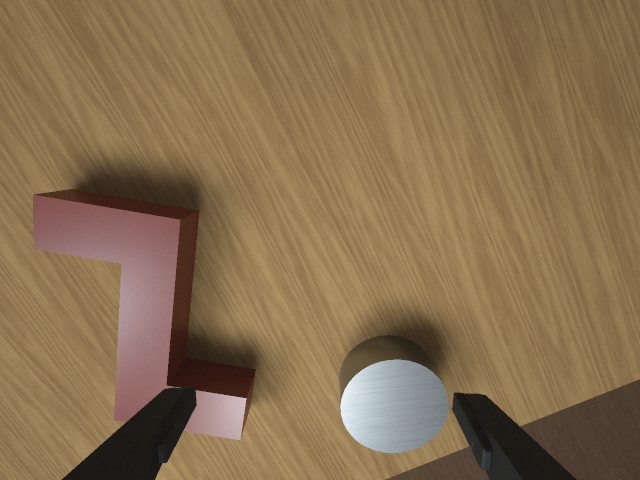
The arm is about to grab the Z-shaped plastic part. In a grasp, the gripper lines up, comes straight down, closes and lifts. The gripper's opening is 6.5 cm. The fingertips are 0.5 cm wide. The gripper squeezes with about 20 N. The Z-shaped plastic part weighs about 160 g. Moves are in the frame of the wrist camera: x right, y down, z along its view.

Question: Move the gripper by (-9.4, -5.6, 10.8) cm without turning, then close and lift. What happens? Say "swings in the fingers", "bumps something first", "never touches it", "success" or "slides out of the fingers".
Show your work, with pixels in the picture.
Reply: Open fingertips: (91, 210) and (209, 211)
Their height above the table: 1.3 cm
Way in: a finger hits the Z-shaped plastic part at (68, 211).
Answer: bumps something first
